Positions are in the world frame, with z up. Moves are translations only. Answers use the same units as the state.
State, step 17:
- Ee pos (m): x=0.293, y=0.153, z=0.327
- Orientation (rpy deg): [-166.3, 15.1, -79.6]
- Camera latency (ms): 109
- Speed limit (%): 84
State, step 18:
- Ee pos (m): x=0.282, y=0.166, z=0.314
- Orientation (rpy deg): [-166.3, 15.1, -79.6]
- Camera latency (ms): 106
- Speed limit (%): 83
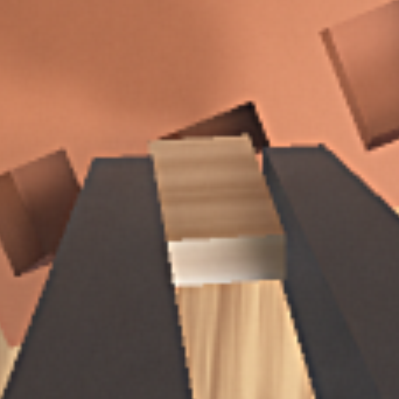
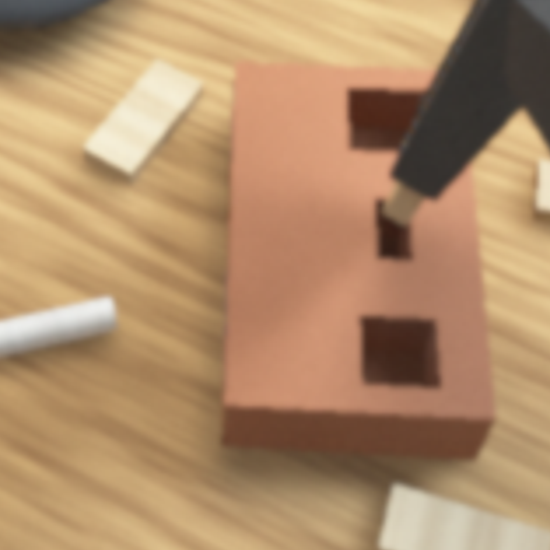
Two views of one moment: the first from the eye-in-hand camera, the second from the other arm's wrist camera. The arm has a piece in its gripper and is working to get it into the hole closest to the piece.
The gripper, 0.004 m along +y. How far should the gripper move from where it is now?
x=0.000, y=0.004, z=0.000
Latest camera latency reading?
106 ms
